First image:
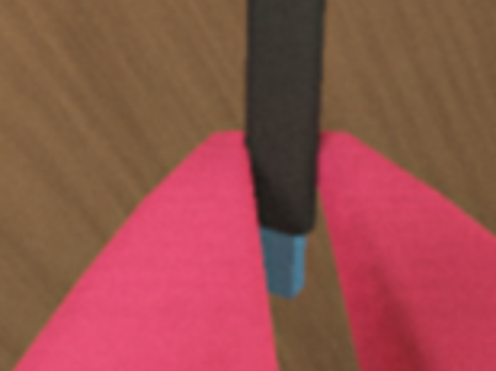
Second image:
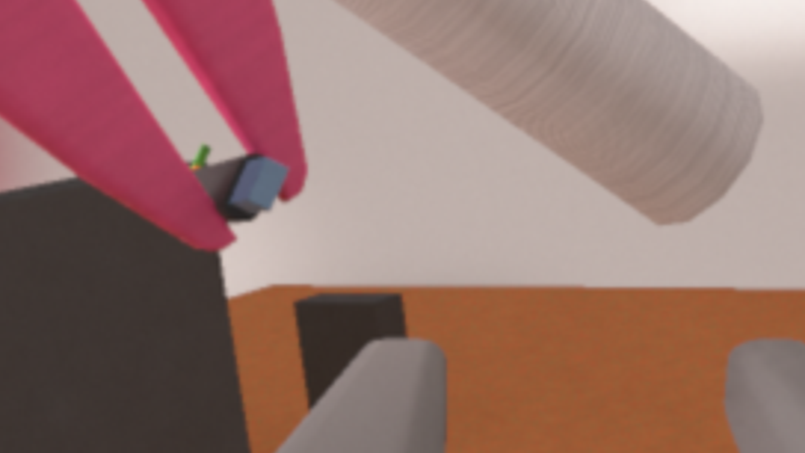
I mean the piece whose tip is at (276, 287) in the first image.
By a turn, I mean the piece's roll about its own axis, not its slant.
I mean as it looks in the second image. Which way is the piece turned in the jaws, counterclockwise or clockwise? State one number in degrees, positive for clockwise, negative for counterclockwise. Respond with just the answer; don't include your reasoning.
-30
